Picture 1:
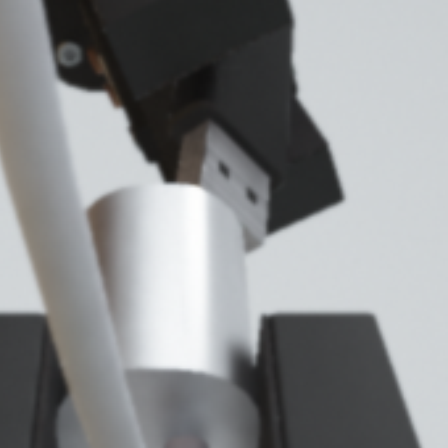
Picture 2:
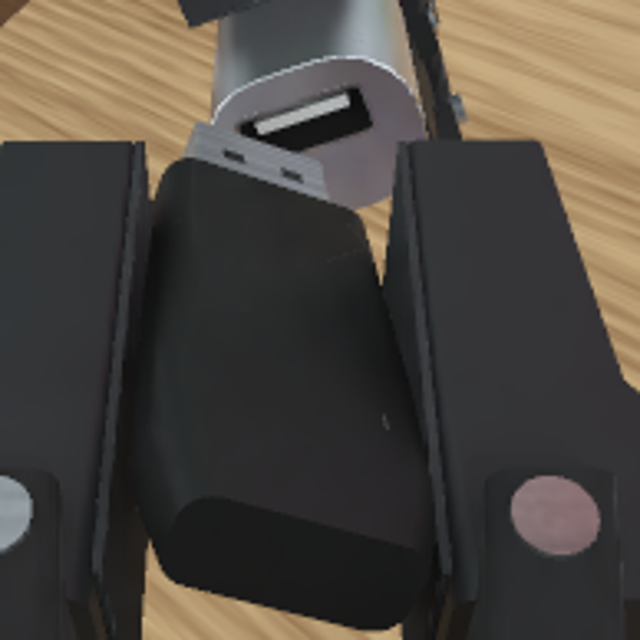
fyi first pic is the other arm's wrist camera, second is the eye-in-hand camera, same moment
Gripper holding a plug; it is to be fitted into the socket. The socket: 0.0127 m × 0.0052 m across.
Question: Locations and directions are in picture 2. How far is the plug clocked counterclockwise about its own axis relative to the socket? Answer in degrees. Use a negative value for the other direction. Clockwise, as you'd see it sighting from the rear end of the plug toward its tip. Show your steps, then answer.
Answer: Across its tip, its midline runs from [187, 141] to [312, 182]
Matched to the socket, that would run from [189, 185] to [312, 138]
So it's rolled about 43° clockwise
Answer: -43
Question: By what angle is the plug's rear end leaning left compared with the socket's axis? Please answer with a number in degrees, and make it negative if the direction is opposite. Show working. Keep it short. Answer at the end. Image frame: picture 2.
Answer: Tip at [250, 162]
50 mm back along its center line: [292, 534]
If it were straight, that would be at [238, 628]
The difference has a component of 55.9 px right
At about 18.24 px/mm, that's 55.9 / 18.24 = 3.1 mm
Its rear end leans asin(3.1 / 50) = 4° that way, so its tip points left
Answer: -4
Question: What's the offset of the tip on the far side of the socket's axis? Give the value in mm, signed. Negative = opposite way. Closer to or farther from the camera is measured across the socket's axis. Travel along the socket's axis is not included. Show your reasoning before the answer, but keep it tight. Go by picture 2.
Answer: Picture 2: tip at [250, 162], socket at [305, 125]
Picture 1: tip at [219, 225], socket at [181, 268]
Let g be the gap along the axis, d the offset away from picture 2's camera, and s the offset to the right in picture 2
s ≈ -5.2 mm
In picture 2 it looks 3.0 mm out along the axis: 0.5 g + 0.86 d + 0.04 s = 3.0
In picture 1 it looks 4.9 mm out along the axis: 0.66 g - 0.23 d + 0.71 s = 4.9
Solving: g = 11.9 mm, d = -3.2 mm
Answer: -3.2
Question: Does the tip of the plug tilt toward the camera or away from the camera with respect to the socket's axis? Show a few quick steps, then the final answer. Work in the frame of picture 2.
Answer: If it were straight, the plug would be seen about 32° from end-on
It's seen about 24° from end-on
Its rear end leans 32 - 24 = 8° toward the camera, so its tip points away from the camera
Answer: away
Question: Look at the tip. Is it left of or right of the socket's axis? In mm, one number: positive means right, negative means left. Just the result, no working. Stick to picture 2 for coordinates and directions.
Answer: -5.2
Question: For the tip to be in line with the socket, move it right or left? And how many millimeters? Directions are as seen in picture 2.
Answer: right, 5.2 mm
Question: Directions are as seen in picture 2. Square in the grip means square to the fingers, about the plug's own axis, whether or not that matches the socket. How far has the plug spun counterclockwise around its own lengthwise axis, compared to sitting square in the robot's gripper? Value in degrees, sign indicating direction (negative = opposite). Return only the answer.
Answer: -21
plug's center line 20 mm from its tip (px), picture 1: [231, 115]
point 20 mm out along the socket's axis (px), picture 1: [179, 157]
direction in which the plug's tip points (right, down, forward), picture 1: [-0.11, 0.82, -0.57]
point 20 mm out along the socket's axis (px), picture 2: [310, 242]
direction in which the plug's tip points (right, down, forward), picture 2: [-0.06, -0.46, 0.89]
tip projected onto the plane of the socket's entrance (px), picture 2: [252, 98]
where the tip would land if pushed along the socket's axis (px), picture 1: [224, 293]
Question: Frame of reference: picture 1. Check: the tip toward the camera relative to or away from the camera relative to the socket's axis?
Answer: away
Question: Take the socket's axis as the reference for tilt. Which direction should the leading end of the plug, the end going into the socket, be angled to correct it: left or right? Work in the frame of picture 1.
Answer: right
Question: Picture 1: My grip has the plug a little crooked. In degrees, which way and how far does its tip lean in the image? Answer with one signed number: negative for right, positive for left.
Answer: 7°
